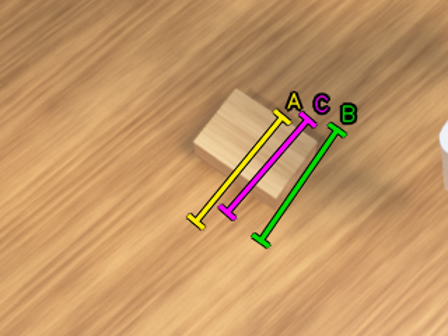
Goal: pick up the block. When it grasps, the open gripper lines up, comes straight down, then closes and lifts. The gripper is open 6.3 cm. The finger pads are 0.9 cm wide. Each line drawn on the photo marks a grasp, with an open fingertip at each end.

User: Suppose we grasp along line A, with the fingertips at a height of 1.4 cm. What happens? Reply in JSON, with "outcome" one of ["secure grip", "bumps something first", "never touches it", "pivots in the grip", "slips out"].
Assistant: {"outcome": "secure grip"}
